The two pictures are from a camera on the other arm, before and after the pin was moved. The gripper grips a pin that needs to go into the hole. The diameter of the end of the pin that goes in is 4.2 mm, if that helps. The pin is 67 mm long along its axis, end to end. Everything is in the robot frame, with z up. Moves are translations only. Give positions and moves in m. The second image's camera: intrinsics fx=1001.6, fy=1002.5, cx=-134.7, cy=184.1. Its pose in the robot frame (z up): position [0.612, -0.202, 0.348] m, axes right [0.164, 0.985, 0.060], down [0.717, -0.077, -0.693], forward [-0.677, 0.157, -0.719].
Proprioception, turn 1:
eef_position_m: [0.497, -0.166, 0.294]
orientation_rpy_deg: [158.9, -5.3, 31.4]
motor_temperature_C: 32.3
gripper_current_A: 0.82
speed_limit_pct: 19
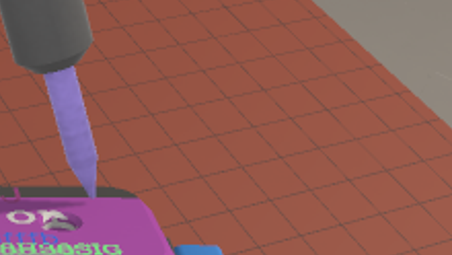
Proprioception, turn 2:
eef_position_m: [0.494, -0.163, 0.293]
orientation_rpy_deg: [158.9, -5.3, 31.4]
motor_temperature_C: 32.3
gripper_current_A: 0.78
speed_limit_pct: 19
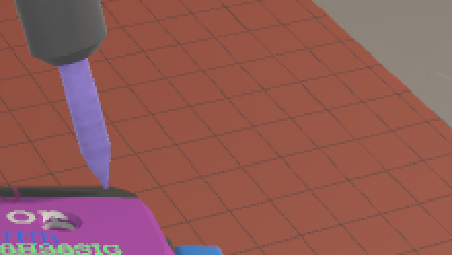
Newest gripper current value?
0.78 A

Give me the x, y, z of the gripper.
[0.494, -0.163, 0.293]

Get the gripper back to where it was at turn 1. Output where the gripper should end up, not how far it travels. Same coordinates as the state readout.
[0.497, -0.166, 0.294]
